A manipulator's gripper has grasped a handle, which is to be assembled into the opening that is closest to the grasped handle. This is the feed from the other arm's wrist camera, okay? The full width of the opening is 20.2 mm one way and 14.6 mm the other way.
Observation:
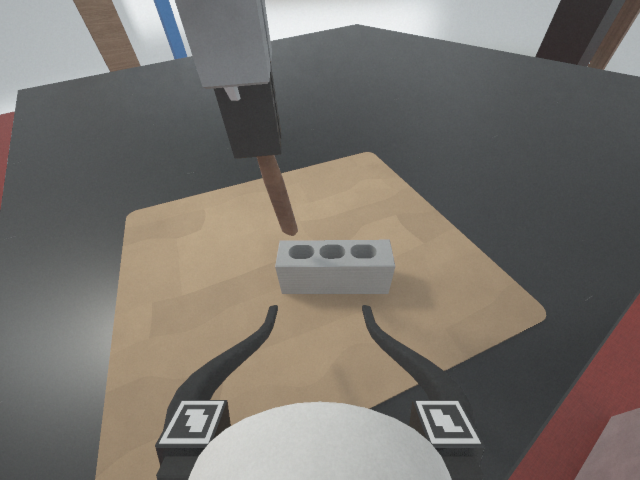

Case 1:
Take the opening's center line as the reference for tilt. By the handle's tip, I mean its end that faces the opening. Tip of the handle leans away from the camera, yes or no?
Yes

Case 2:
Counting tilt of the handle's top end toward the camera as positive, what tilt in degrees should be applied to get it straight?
-6°

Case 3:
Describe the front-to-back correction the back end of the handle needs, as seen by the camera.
Leaning away from the camera

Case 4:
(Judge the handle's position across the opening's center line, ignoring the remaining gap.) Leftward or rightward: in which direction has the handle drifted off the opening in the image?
Leftward

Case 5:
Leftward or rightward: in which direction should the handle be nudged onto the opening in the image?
Rightward

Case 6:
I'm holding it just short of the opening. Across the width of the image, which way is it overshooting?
To the left.

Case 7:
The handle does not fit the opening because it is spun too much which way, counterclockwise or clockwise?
clockwise

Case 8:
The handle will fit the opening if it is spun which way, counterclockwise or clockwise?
counterclockwise

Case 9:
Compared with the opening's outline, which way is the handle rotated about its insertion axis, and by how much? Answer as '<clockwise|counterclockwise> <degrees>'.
clockwise 21

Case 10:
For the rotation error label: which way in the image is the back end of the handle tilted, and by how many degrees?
Left, 6°

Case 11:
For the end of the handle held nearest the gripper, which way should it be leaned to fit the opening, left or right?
right

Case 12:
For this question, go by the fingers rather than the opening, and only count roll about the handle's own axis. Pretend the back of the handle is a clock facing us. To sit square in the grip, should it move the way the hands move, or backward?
It should move backward, 28°.

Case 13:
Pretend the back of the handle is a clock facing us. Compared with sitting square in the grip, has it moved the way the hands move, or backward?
It has moved the way the hands move, 28°.

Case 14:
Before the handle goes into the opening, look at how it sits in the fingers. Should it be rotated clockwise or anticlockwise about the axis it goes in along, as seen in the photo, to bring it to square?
It should be rotated anticlockwise.
